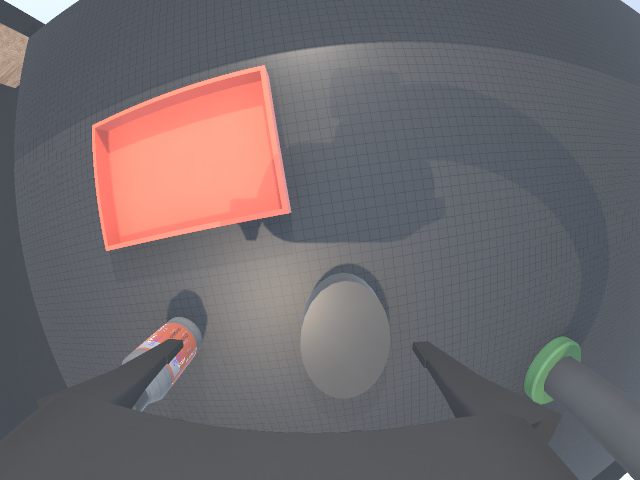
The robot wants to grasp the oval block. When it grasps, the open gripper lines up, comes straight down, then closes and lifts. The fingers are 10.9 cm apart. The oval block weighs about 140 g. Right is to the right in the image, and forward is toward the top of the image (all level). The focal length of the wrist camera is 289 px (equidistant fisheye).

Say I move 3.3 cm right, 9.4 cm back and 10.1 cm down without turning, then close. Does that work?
No
